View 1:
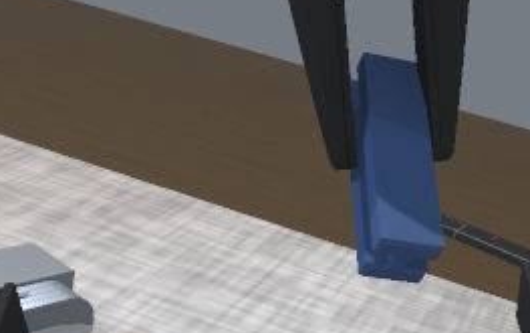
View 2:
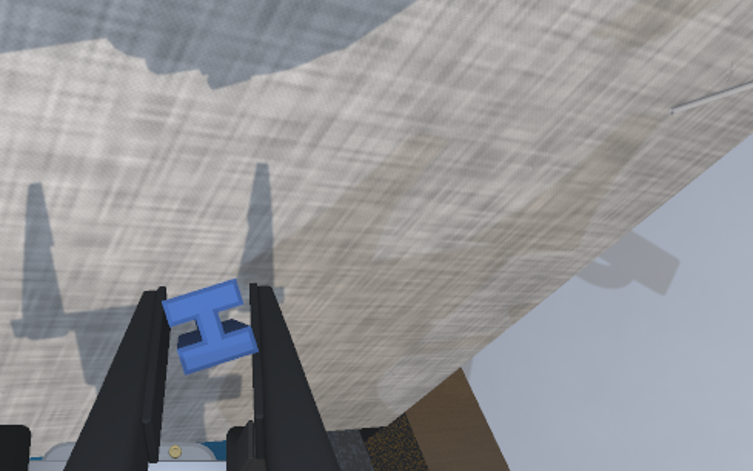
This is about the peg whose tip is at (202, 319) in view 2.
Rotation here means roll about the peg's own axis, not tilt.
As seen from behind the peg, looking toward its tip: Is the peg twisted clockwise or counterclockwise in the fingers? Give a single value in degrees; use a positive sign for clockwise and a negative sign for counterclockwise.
-15
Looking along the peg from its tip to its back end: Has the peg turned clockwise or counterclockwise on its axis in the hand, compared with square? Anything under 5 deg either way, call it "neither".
Clockwise
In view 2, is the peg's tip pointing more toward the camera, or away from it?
Away
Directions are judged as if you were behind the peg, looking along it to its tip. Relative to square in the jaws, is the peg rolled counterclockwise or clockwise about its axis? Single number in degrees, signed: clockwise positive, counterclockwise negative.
-15
